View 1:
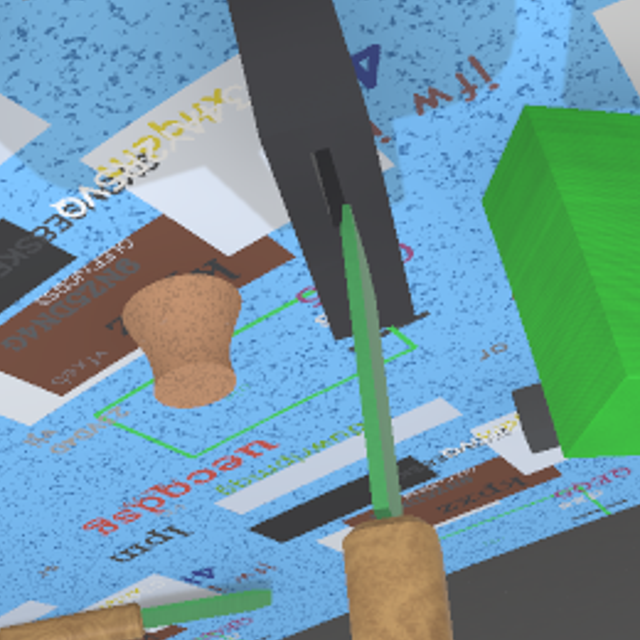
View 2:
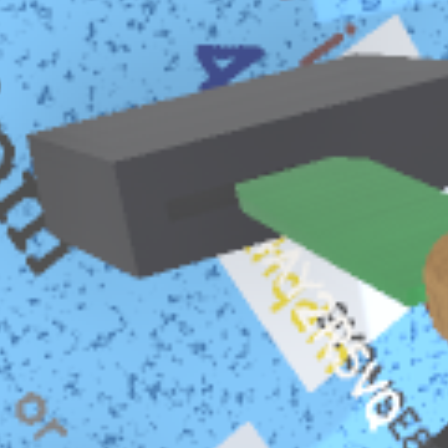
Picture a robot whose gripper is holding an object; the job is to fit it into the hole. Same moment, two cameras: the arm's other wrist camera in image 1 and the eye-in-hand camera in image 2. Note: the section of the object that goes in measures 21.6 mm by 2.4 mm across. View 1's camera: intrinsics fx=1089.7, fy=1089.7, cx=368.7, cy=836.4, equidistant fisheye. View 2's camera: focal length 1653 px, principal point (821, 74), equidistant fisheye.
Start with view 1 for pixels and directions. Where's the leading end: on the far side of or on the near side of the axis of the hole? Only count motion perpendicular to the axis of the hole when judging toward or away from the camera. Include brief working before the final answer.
View 1: leading end at (354, 232), hole at (331, 189)
View 2: leading end at (285, 174), hole at (233, 193)
Let g be the gap along the axis, d the offset away from view 1's camera, and s the offset to the right in view 1
s ≈ 2.0 mm
In view 1 it looks 8.9 mm out along the axis: 0.76 g + 0.65 d = 8.9
In view 2 it looks 6.9 mm out along the axis: 0.38 g + 0.81 d - 0.44 s = 6.9
Solving: g = 5.8 mm, d = 6.9 mm
Answer: far side

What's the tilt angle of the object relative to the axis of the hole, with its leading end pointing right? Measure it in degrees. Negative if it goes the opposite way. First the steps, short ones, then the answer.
Leading end at (354, 232)
50 mm back along its center line: (384, 469)
If it were straight, that would be at (415, 466)
The difference has a component of 31.6 px left
At about 6.19 px/mm, that's 31.6 / 6.19 = 5.1 mm
Its tail end leans asin(5.1 / 50) = 6° that way, so its leading end points right
Answer: 6

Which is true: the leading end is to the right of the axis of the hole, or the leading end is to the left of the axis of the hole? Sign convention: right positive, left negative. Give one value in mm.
2.0

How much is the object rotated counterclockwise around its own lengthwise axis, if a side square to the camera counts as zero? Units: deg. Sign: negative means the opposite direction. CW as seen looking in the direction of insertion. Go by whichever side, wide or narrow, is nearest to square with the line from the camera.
6

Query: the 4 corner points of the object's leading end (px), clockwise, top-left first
(342, 205), (349, 203), (366, 258), (359, 259)

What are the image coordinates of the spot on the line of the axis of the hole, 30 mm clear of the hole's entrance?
(365, 319)

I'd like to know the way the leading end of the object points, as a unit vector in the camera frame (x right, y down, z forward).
[-0.10, -0.99, 0.13]

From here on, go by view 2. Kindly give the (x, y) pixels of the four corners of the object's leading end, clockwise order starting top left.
(235, 184), (333, 156), (334, 164), (236, 192)

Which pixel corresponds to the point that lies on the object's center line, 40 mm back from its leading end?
(403, 233)

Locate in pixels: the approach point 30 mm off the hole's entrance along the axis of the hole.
(311, 216)

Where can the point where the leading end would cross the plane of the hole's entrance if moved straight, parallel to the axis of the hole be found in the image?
(271, 170)

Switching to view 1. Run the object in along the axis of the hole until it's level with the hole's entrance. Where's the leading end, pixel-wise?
(348, 209)
